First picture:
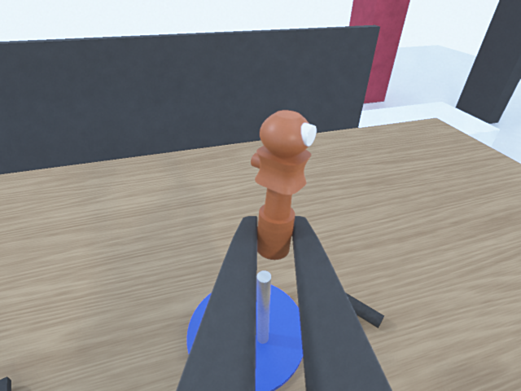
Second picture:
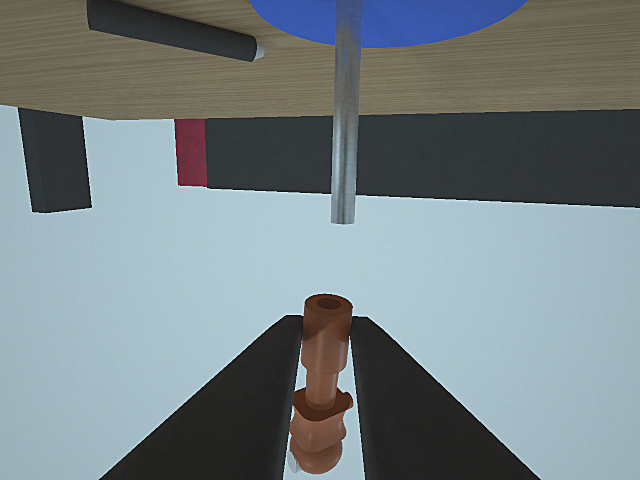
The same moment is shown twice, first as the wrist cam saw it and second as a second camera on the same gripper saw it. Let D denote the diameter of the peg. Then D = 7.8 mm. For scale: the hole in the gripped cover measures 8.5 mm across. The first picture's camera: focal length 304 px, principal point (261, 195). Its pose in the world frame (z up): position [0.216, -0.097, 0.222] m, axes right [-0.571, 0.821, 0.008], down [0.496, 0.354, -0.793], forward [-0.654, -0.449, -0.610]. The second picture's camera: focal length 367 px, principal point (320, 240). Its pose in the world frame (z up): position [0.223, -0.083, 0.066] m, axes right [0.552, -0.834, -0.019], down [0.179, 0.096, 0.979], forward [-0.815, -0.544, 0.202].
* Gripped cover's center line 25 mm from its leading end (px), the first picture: (277, 206)

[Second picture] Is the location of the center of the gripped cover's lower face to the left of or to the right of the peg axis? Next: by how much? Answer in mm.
4 mm left

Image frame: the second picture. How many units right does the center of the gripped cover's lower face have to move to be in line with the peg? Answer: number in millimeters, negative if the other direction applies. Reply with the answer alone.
+4
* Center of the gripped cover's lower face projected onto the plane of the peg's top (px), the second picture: (330, 224)
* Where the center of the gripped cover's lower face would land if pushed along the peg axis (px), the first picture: (271, 282)
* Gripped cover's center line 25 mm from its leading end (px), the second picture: (322, 368)

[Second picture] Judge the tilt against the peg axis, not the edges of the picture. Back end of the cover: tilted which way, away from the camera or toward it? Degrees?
Away from the camera, 4°

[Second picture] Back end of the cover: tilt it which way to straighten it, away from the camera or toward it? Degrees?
Toward the camera, 4°
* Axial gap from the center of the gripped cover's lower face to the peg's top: 27 mm
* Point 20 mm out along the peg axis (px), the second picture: (340, 280)

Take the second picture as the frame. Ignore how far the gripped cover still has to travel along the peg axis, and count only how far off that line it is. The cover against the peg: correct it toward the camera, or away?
away
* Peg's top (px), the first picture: (264, 276)
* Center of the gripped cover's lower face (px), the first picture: (272, 248)

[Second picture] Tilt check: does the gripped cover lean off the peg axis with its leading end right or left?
Right

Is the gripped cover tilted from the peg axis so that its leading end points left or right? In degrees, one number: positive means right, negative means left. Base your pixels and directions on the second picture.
+3
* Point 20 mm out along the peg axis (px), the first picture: (264, 251)
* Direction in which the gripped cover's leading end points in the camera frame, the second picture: [0.07, -0.96, -0.27]
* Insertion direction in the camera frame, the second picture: [0.02, -0.98, -0.20]
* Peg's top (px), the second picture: (342, 222)
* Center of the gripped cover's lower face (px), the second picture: (328, 303)
